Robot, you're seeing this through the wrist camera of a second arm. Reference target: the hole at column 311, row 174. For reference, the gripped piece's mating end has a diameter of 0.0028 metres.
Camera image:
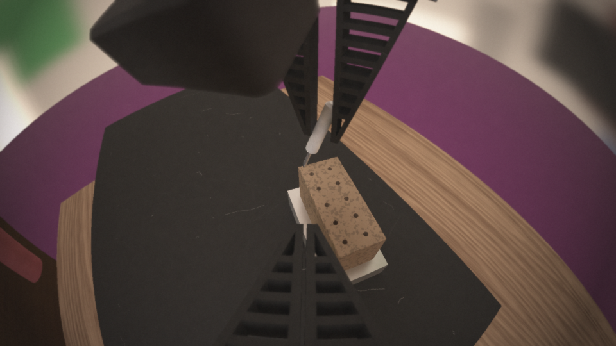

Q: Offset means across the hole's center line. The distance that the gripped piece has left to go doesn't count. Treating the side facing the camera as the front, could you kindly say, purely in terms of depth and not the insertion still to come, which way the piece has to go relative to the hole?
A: Toward the back
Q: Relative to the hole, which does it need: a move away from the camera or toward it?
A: away
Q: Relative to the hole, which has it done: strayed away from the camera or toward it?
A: toward
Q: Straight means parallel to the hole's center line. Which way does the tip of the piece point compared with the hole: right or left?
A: Left
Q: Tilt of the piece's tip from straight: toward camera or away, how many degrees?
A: Toward, 3°
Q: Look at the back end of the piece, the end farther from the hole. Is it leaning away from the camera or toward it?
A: Away
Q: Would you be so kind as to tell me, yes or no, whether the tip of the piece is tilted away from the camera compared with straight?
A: No
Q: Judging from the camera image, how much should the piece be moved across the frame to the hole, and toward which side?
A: 7 mm toward the right
